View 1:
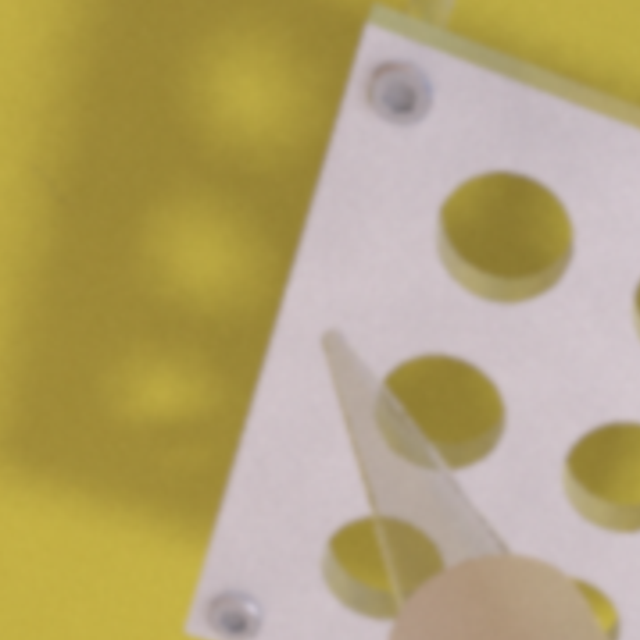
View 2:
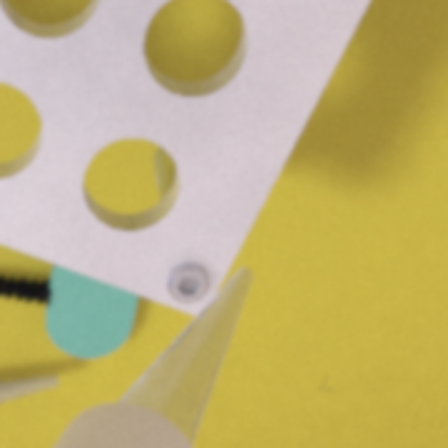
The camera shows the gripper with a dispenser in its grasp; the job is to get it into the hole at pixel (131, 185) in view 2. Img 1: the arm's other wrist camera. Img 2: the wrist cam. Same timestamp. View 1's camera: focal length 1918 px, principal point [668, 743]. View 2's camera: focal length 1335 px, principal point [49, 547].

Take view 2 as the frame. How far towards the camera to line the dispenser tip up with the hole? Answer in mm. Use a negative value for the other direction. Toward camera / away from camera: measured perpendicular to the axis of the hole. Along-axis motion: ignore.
+5.1
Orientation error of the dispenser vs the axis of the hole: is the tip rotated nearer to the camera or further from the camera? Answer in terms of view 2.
further
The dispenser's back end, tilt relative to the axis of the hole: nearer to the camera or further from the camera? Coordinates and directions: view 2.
nearer
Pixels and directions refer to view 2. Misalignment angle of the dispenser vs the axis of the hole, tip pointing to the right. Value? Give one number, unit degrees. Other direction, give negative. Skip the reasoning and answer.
+20
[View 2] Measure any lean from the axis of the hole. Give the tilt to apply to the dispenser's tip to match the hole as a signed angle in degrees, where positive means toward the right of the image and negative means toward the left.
-20°
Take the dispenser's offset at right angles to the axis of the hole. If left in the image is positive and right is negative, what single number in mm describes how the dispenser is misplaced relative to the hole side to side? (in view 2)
-14.4 mm
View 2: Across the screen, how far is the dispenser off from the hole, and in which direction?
14.4 mm to the right
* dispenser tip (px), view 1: [333, 339]
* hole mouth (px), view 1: [504, 238]
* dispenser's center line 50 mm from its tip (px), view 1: [471, 609]
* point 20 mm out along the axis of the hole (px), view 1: [491, 315]
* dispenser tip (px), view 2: [245, 275]
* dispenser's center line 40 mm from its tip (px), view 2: [166, 405]
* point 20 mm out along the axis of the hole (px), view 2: [137, 238]
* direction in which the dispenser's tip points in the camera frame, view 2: [0.35, -0.55, 0.76]
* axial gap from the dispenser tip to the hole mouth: 28.8 mm
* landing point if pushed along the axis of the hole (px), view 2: [224, 194]
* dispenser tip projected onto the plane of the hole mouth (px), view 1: [368, 225]
